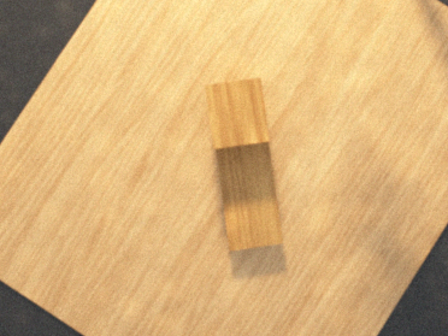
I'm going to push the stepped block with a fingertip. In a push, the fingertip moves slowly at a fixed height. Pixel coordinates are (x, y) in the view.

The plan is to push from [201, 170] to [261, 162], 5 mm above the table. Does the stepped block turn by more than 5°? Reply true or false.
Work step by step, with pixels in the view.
In the view, it goes mostly right.
The center of mass is at [242, 143].
The push's line passes below the center of mass.
Pushing right, below the center of mass, turns it counterclockwise.
Answer: true
